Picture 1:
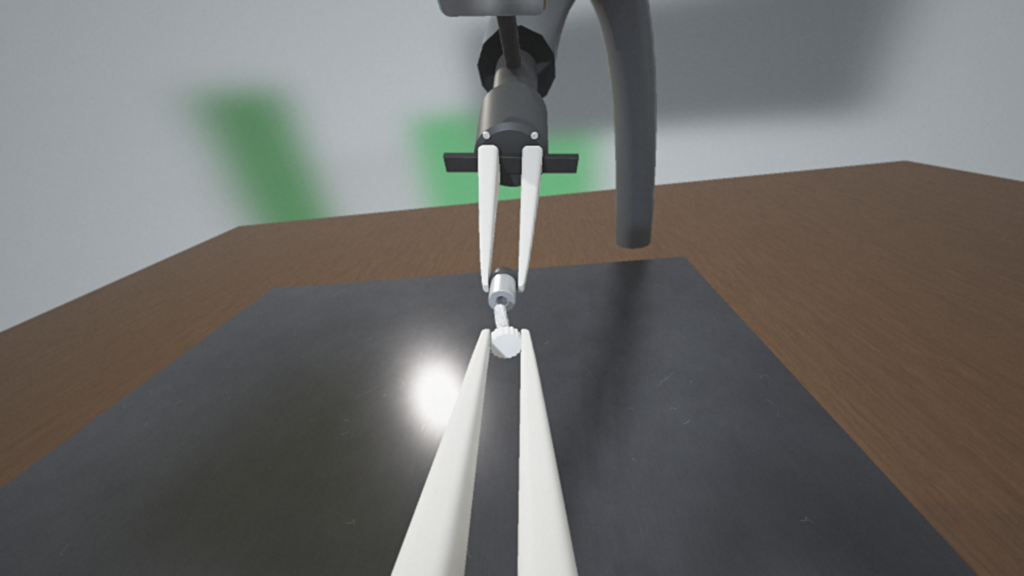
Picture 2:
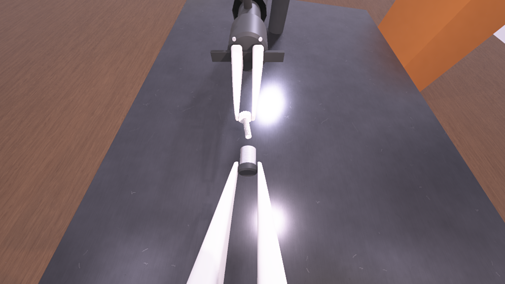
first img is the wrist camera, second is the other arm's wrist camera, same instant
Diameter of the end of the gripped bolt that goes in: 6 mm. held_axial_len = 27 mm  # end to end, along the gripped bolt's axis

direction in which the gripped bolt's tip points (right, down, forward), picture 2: [0.16, 0.83, -0.54]
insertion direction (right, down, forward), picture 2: [0.00, 0.84, -0.54]
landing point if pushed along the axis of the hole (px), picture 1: (501, 296)
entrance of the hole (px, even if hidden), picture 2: (248, 149)
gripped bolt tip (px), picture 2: (248, 137)
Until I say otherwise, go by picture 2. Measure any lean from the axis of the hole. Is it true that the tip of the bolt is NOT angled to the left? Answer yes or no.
yes
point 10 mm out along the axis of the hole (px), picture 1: (500, 312)
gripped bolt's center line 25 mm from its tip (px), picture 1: (505, 342)
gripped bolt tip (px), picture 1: (499, 309)
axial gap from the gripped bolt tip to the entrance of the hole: 12 mm
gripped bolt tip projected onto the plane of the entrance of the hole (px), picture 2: (248, 147)
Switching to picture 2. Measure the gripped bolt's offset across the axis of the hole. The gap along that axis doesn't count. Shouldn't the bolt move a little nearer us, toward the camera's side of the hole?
No
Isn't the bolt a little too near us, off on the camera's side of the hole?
Yes
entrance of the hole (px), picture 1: (501, 301)
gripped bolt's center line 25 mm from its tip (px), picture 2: (245, 117)
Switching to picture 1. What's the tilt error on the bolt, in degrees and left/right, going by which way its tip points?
9° left
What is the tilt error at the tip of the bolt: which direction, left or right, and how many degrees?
Left, 9°
